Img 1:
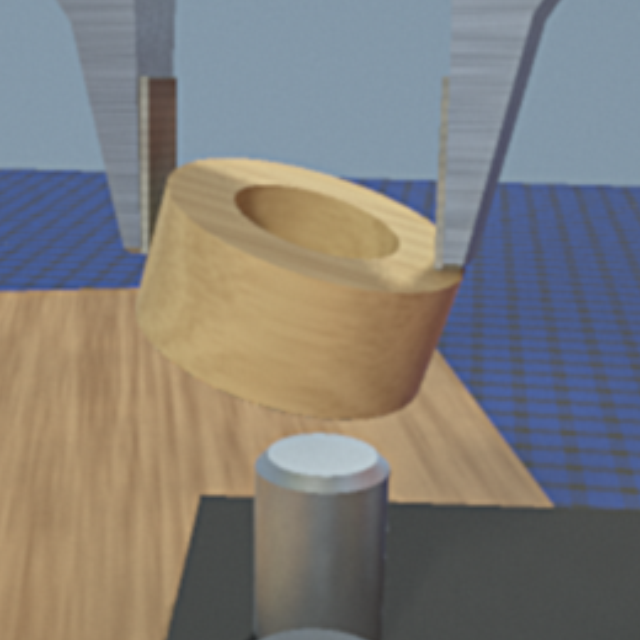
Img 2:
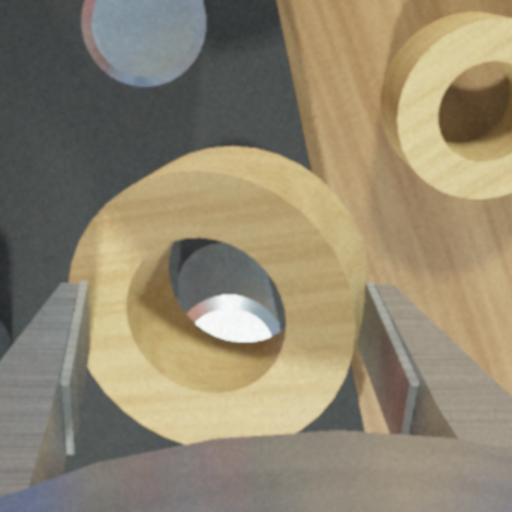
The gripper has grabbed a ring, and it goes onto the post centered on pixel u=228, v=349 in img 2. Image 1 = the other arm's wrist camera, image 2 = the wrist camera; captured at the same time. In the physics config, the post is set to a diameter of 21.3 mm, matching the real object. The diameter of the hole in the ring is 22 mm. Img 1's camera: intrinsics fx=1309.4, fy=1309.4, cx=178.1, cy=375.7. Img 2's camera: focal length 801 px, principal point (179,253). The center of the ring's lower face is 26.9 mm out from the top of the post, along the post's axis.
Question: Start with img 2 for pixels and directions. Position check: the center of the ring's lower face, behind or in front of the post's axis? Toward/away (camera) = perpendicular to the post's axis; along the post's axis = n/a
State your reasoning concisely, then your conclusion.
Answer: Img 2: leading end at (236,274), post at (228,349)
Img 1: leading end at (277,341), post at (322,453)
Let g be the gap along the axis, d the offset away from img 2's camera, and s the offset to the right in img 2
s ≈ 2.7 mm
In img 2 it looks -11.2 mm out along the axis: 0.47 g + 0.88 d - 0.02 s = -11.2
In img 1 it looks 14.8 mm out along the axis: 0.92 g + 0.38 d + 0.05 s = 14.8
Solving: g = 27.2 mm, d = -27.2 mm
=> in front
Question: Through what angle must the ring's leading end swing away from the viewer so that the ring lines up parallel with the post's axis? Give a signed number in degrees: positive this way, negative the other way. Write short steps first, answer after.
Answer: Leading end at (236,274)
10 mm back along its center line: (219,297)
If it were straight, that would be at (240,301)
The difference has a component of 5.4 px toward the viewer
At about 6.49 px/mm, that's 5.4 / 6.49 = 0.8 mm
Its rear end leans asin(0.8 / 10) = 5° that way, so its leading end points away from the viewer
=> -5
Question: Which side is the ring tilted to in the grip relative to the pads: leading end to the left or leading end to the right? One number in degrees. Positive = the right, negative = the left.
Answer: +19
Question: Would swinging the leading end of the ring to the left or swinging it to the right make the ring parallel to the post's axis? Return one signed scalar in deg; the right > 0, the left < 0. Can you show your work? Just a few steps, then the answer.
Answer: Leading end at (236,274)
10 mm back along its center line: (219,297)
If it were straight, that would be at (240,301)
The difference has a component of 20.4 px to the left
At about 7.12 px/mm, that's 20.4 / 7.12 = 2.9 mm
Its rear end leans asin(2.9 / 10) = 17° that way, so its leading end points to the right
=> -17
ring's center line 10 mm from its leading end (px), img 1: (299,275)
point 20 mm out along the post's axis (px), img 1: (325,333)
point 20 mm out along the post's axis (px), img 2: (233,404)
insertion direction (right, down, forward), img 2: [0.02, -0.36, 0.93]
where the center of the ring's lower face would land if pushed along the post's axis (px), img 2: (229,218)
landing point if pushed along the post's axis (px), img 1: (275,524)
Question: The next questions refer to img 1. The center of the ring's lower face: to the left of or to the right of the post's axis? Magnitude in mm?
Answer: 6.7 mm left
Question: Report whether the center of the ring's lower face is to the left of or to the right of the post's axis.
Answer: left
